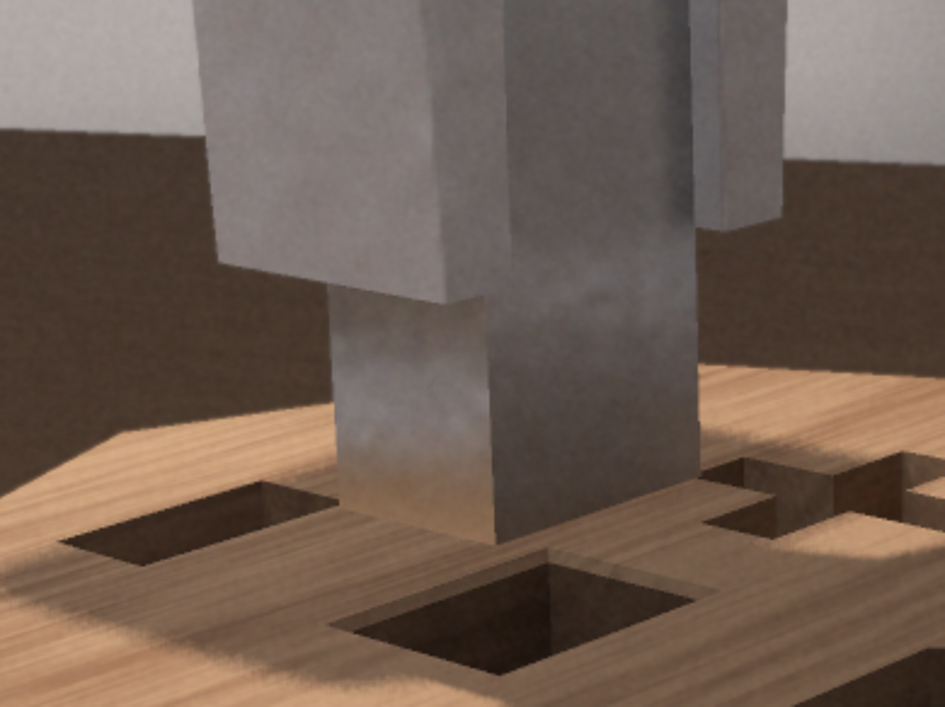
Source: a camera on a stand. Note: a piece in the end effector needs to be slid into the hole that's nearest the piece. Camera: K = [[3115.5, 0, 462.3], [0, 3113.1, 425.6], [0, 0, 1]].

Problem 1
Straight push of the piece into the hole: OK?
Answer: Yes. It's lined up and straight, so guide it straight in.
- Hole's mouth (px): (525, 607)
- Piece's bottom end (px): (521, 492)
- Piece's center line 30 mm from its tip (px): (505, 82)
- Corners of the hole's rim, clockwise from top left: (340, 624), (548, 551), (707, 591), (499, 670)
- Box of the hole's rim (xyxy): [340, 551, 707, 670]
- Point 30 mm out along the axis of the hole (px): (511, 207)
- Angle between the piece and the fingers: 1 deg
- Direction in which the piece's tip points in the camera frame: [0.04, 0.97, 0.25]
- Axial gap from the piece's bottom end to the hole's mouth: 9 mm
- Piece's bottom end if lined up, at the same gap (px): (521, 492)
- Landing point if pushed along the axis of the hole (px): (525, 607)
